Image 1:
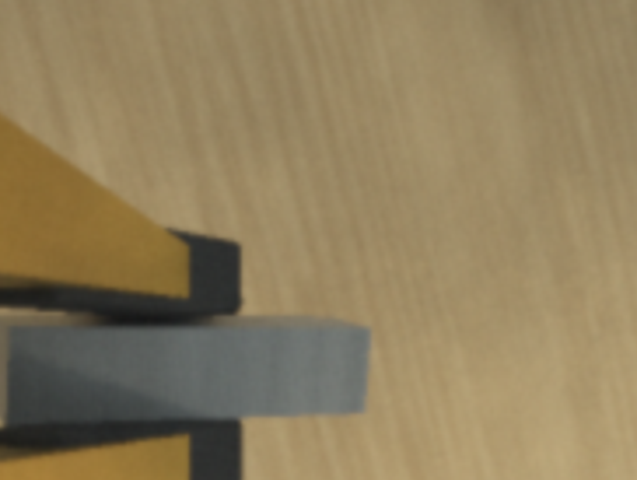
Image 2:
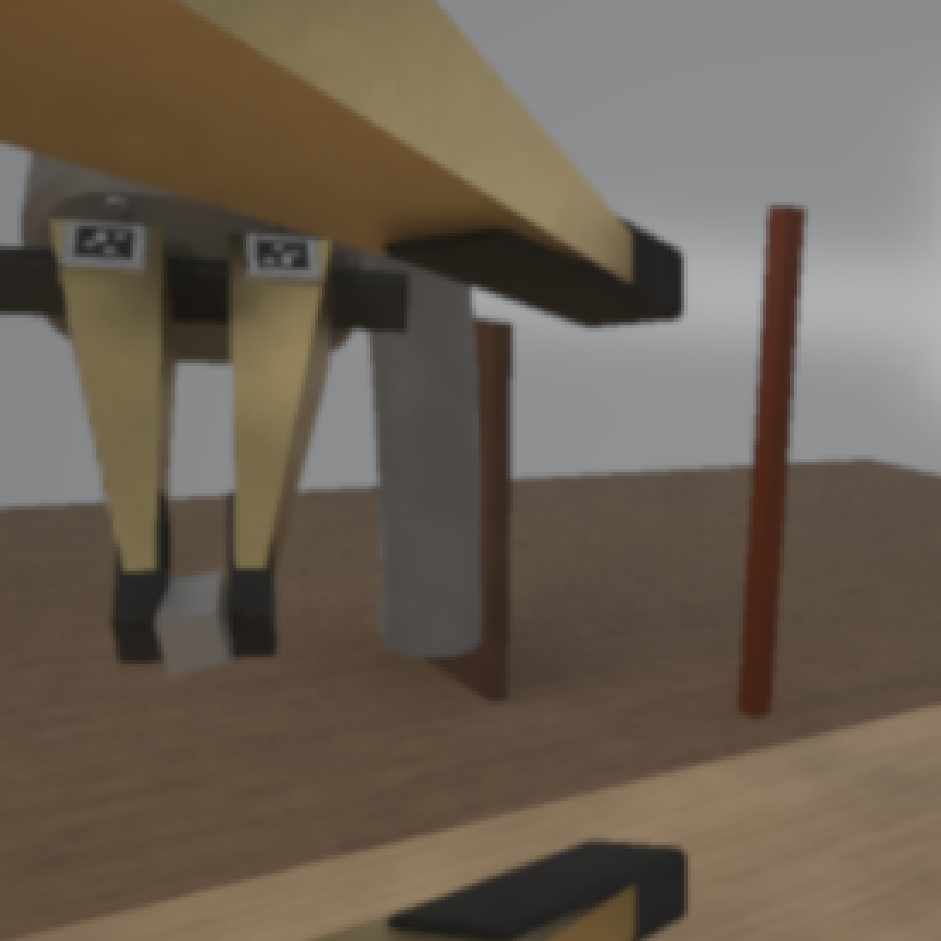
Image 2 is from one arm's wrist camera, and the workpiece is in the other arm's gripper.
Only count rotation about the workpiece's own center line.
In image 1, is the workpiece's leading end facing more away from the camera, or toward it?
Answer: away
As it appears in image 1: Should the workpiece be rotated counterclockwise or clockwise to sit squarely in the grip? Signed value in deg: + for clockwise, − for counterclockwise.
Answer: -10
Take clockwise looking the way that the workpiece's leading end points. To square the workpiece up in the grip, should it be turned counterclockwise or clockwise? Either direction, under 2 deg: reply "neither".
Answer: counterclockwise
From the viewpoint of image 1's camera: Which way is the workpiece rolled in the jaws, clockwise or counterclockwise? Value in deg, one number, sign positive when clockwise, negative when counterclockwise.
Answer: +10
